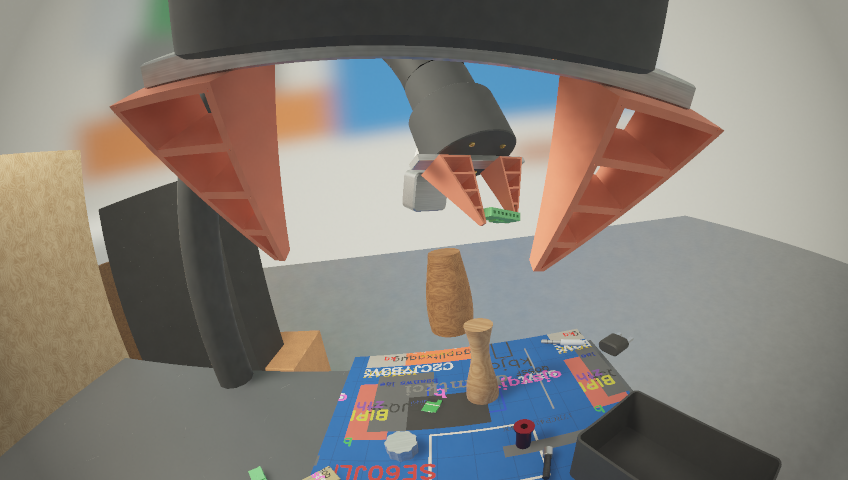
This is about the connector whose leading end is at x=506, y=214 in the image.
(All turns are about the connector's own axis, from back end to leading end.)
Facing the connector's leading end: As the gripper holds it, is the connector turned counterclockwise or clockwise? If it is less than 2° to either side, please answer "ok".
clockwise
